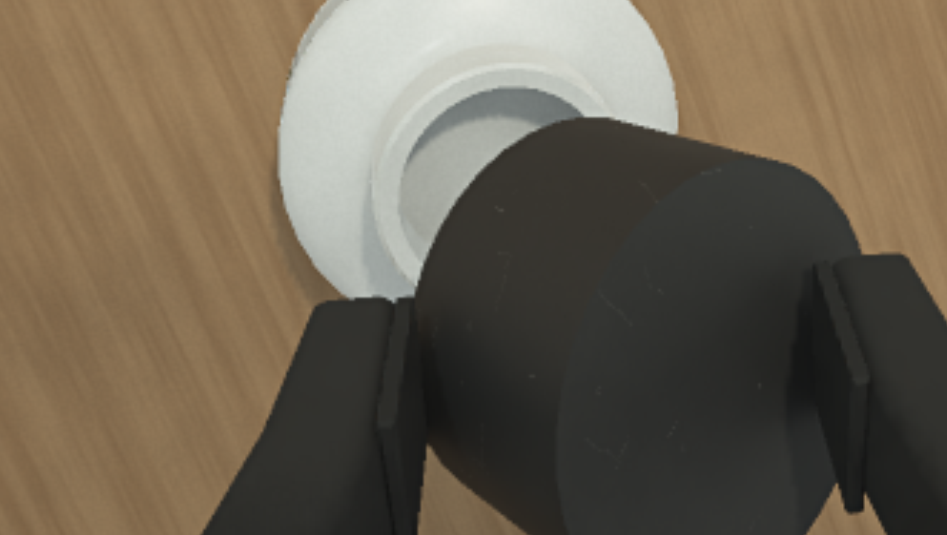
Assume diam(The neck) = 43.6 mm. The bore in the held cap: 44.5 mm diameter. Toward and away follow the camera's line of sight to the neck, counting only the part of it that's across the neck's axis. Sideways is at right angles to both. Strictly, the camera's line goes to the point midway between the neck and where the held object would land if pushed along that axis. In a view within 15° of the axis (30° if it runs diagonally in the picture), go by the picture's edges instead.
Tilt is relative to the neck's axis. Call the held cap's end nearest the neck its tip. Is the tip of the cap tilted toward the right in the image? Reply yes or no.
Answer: no
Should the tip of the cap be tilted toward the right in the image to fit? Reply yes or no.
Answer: yes
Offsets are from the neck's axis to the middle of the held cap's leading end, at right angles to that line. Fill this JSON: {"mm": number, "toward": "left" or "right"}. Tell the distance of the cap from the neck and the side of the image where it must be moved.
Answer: {"mm": 2, "toward": "left"}
